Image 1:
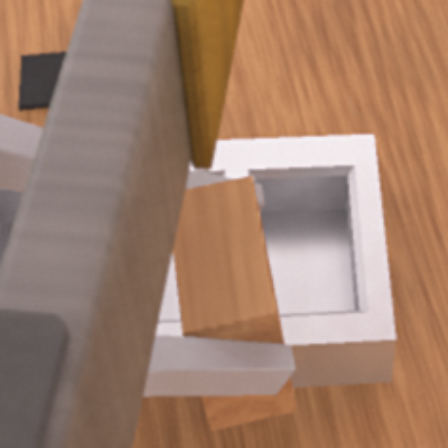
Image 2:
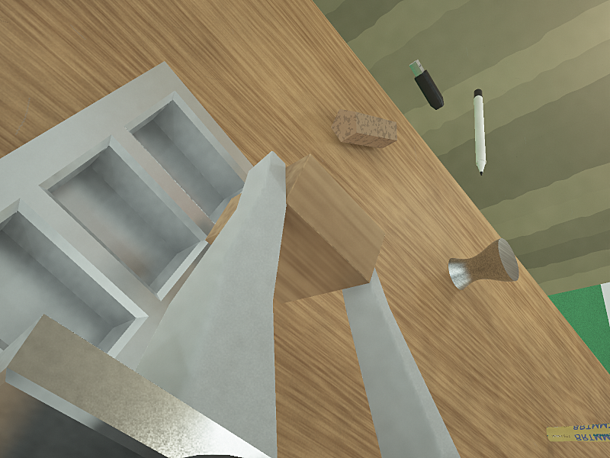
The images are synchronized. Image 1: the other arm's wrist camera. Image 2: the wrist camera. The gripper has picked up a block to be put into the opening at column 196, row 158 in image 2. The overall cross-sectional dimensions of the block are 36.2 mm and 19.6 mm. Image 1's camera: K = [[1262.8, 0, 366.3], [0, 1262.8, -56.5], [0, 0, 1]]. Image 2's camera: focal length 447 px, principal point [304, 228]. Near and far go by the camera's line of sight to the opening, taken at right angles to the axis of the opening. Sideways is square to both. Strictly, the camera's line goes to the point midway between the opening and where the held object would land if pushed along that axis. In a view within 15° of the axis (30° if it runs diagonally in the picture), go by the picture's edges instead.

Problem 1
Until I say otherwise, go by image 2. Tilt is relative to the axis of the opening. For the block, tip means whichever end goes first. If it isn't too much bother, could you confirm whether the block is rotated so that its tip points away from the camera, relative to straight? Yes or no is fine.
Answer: Yes
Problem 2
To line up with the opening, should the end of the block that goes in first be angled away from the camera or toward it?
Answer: toward
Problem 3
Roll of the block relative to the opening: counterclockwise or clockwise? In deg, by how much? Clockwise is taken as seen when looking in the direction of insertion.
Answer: Counterclockwise, 7°
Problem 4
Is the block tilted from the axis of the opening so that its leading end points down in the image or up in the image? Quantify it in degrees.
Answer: Up, 1°
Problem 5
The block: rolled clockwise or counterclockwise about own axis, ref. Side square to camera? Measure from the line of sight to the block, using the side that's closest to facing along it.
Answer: Counterclockwise
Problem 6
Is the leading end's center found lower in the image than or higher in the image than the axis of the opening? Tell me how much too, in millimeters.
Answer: Lower, 39.3 mm
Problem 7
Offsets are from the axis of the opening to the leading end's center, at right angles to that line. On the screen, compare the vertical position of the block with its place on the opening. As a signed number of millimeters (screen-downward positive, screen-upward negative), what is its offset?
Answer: +39.3 mm
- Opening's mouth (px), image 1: [305, 237]
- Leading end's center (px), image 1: [243, 350]
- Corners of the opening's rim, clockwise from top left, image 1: [255, 174], [348, 170], [359, 305], [257, 311]
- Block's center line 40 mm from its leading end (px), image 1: [220, 254]
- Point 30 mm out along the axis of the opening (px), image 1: [305, 166]
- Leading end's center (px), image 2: [256, 251]
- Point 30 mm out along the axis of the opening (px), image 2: [247, 119]
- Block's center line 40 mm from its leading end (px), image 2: [336, 220]
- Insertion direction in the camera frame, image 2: [-0.70, 0.32, 0.63]
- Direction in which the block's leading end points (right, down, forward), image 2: [-0.66, 0.26, 0.70]
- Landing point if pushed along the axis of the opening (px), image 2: [242, 258]
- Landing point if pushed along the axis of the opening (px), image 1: [244, 368]
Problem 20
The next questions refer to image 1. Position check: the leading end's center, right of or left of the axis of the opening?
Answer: Left
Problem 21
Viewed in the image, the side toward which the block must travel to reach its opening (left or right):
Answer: Right
